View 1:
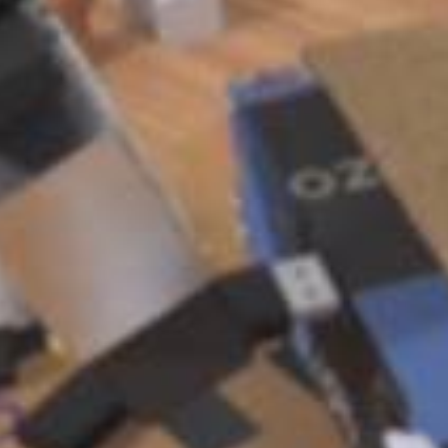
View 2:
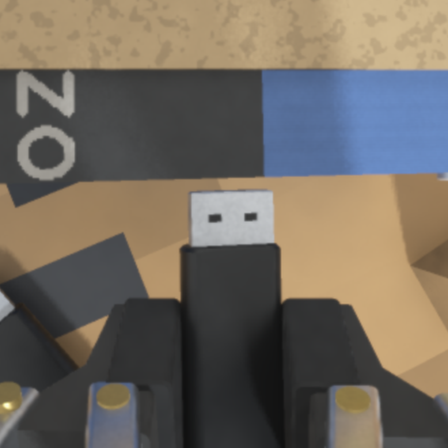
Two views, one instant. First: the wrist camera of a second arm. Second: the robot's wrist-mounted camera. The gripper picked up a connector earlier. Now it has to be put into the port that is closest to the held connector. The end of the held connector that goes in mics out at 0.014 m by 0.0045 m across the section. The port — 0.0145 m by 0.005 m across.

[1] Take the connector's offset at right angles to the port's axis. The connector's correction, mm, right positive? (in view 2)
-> -6.8 mm
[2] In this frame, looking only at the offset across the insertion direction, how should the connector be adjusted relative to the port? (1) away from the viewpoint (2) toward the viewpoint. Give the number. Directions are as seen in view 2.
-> 1
